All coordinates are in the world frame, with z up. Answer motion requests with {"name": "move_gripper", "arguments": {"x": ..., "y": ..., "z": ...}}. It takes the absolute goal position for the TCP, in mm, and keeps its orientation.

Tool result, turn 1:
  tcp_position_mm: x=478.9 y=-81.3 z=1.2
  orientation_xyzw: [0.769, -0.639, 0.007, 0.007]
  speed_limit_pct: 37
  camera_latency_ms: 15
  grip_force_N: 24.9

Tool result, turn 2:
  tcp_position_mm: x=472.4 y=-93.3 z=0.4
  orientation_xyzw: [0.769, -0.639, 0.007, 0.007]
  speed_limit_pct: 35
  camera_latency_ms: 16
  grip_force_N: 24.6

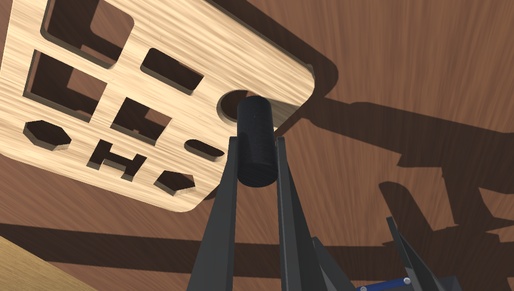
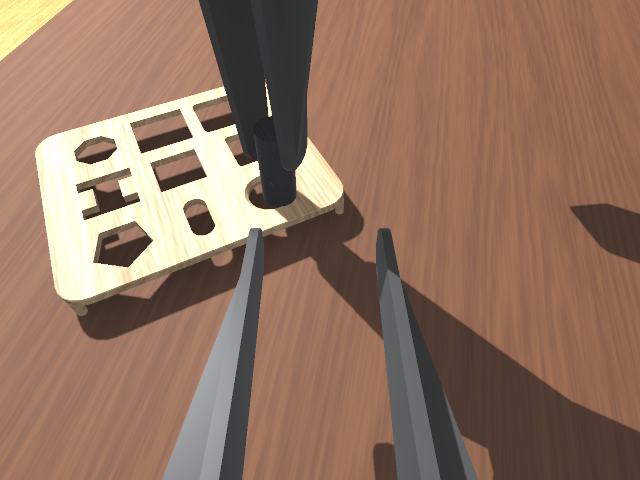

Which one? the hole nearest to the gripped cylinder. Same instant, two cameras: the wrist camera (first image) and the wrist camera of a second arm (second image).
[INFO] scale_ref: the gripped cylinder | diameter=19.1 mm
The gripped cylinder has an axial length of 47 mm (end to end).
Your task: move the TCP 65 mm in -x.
{"name": "move_gripper", "arguments": {"x": 407.4, "y": -93.3, "z": 0.4}}
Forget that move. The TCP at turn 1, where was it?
x=478.9 y=-81.3 z=1.2
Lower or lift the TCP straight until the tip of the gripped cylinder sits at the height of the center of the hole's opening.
{"name": "move_gripper", "arguments": {"x": 472.4, "y": -93.3, "z": 0.0}}
